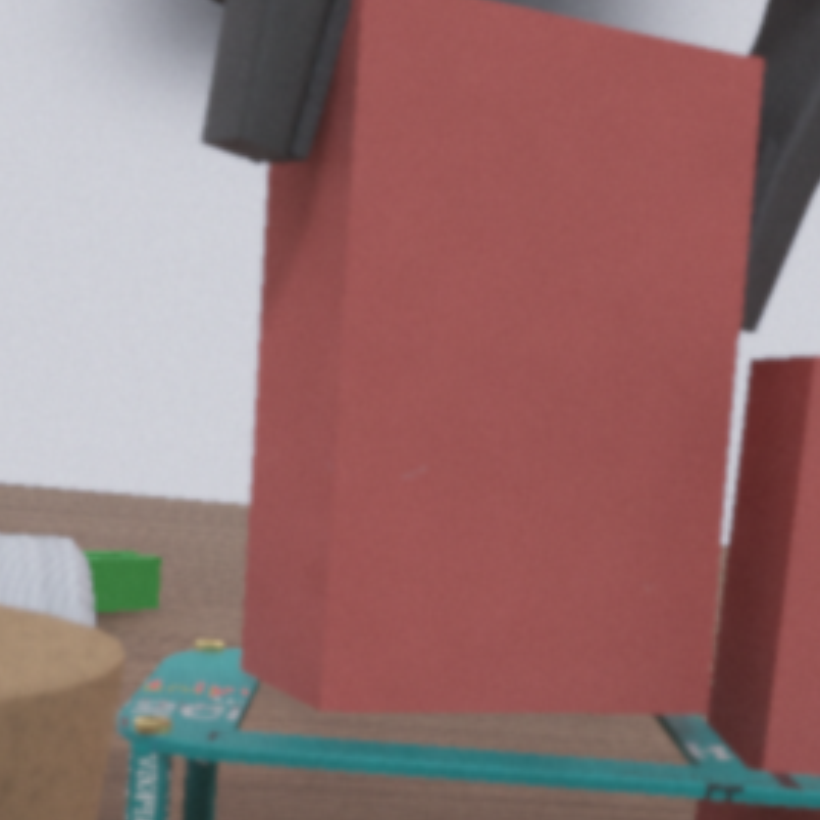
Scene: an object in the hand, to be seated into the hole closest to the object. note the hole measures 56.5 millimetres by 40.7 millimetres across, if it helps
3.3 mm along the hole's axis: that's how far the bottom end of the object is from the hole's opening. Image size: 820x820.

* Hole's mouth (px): (464, 712)
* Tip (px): (467, 691)
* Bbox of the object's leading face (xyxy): [240, 670, 707, 714]
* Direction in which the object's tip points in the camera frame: [-0.07, 0.99, 0.11]
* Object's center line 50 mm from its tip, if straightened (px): (504, 302)
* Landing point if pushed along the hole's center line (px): (465, 715)
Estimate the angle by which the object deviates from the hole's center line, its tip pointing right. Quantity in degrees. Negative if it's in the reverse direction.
+1
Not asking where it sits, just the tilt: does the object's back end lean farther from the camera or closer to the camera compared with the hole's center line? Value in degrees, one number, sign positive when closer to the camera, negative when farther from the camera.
-4
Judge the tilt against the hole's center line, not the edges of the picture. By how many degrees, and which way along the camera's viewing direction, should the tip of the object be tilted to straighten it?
4° away from the camera
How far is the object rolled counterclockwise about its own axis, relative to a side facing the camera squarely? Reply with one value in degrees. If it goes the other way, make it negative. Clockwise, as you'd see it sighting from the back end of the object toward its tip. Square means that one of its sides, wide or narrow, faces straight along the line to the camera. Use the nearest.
+23
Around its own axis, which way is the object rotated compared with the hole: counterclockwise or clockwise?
Counterclockwise
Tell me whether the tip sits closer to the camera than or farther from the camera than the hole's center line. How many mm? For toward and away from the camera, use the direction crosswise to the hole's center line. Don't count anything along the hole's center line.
Closer, 2 mm
